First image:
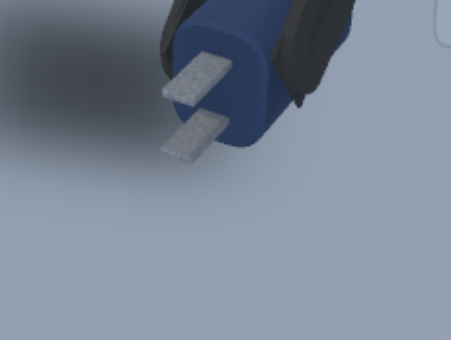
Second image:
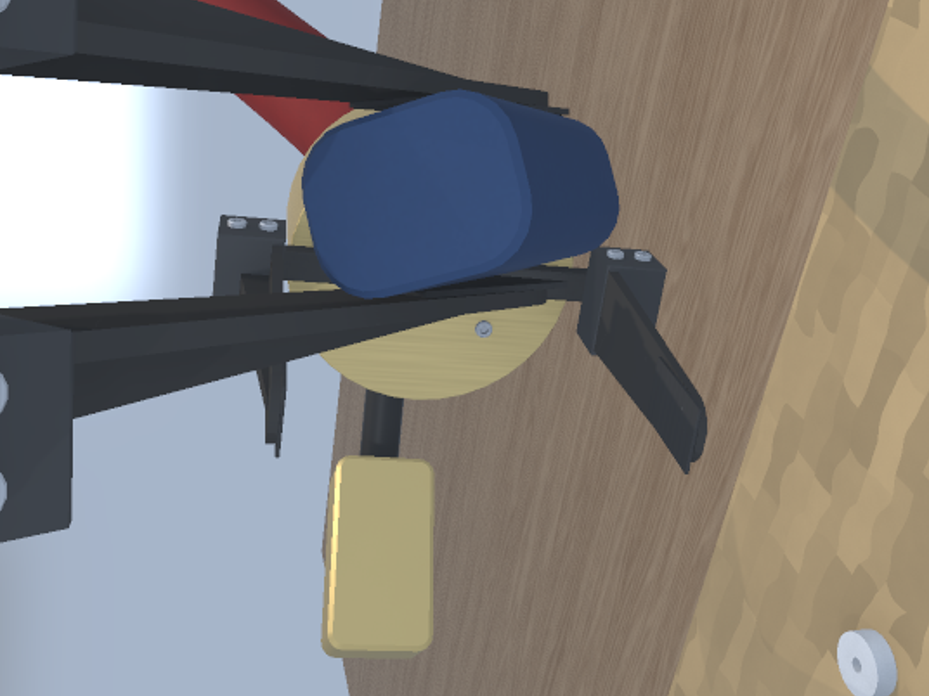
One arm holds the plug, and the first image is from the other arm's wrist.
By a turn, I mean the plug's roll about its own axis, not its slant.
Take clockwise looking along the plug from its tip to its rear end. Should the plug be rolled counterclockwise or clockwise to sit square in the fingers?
counterclockwise
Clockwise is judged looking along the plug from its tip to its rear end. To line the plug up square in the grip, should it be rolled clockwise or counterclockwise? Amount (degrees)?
15 degrees counterclockwise
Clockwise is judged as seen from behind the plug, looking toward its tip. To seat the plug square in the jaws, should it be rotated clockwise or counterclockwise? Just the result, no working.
clockwise
